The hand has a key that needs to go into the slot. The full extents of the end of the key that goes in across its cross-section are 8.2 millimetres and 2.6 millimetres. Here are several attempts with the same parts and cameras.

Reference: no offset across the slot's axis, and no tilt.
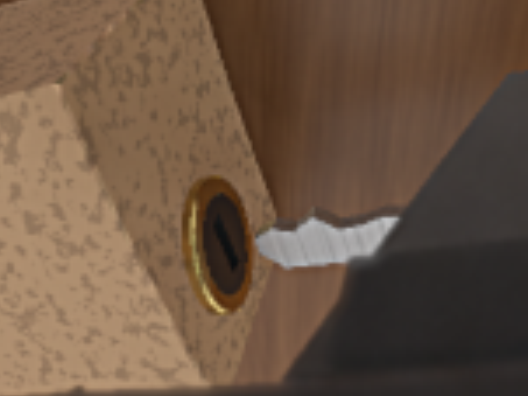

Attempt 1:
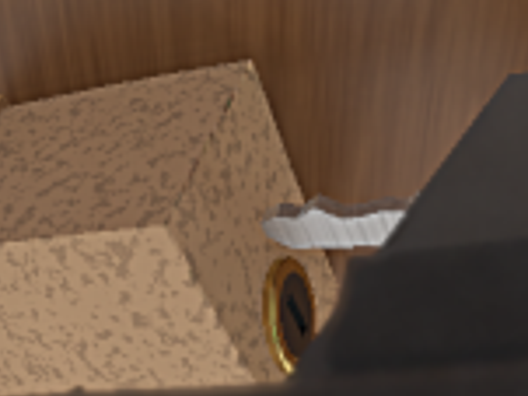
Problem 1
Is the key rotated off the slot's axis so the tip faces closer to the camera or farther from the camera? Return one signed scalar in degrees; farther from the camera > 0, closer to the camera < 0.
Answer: 3
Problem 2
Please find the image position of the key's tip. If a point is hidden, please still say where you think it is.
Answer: (265, 222)
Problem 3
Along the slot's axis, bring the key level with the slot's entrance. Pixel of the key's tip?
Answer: (241, 225)

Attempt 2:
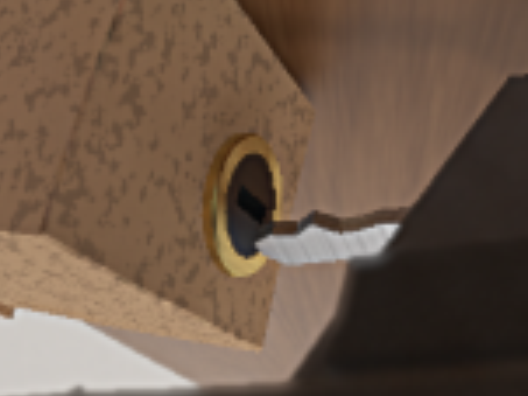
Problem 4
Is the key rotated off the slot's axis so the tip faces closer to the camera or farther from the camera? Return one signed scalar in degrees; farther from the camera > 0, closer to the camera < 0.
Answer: -5
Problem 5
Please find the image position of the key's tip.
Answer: (260, 241)
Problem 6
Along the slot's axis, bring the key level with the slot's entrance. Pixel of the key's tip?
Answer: (257, 241)
